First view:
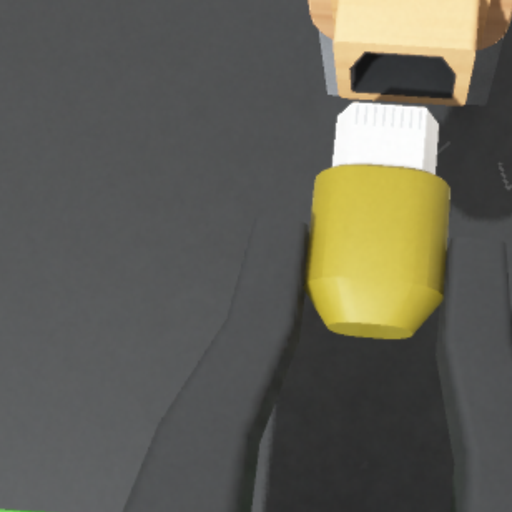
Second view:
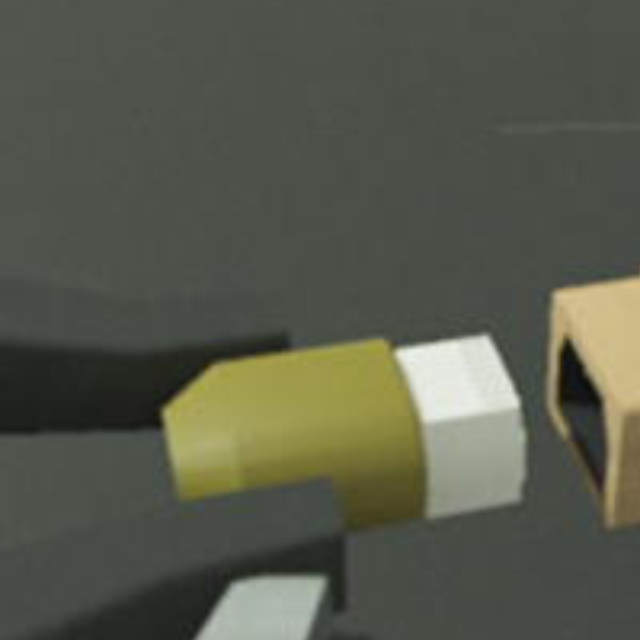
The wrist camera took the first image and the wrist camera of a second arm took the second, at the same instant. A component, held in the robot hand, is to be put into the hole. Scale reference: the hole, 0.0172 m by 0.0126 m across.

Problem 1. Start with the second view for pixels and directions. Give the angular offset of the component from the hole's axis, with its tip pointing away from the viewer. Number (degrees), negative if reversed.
1
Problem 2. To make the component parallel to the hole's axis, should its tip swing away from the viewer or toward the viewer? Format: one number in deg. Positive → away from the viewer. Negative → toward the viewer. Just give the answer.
-1
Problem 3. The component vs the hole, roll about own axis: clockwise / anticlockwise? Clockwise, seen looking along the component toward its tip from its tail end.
clockwise
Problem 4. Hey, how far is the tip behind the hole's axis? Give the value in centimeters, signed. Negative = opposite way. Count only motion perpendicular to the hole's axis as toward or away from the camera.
0.09
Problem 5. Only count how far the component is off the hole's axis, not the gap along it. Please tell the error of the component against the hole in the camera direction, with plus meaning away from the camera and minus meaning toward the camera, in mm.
+0.9 mm
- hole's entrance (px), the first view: [402, 75]
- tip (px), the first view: [387, 122]
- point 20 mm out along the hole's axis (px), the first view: [391, 186]
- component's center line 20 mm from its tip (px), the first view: [378, 236]
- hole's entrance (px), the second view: [582, 409]
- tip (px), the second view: [501, 410]
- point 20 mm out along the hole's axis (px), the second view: [409, 441]
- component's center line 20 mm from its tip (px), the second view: [324, 442]
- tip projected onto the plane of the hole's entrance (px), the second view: [577, 396]
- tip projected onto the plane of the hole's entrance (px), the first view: [392, 73]
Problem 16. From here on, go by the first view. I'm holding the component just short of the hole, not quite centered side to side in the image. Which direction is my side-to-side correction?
Rightward.
